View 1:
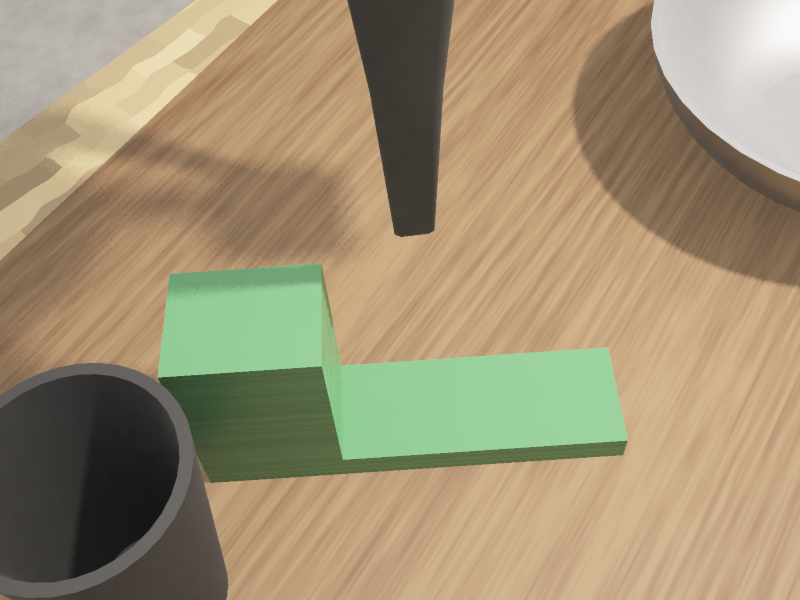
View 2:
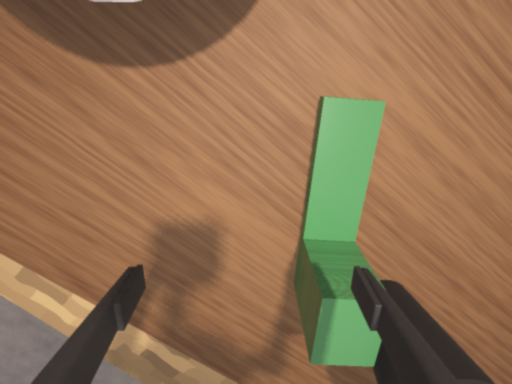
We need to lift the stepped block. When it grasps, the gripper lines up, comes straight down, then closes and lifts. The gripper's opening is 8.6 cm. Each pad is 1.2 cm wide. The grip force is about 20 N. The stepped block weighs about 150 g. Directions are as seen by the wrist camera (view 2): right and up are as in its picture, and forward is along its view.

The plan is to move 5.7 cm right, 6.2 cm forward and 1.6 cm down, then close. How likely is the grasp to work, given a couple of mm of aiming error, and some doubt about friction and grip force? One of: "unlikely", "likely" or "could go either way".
likely

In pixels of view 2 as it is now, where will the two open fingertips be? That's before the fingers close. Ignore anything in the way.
[274, 273] and [411, 273]

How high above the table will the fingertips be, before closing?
4.1 cm

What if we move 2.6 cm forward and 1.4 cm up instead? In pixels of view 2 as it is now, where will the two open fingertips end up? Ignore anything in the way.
[164, 233] and [335, 234]

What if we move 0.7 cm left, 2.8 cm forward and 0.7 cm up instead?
[152, 245] and [321, 246]
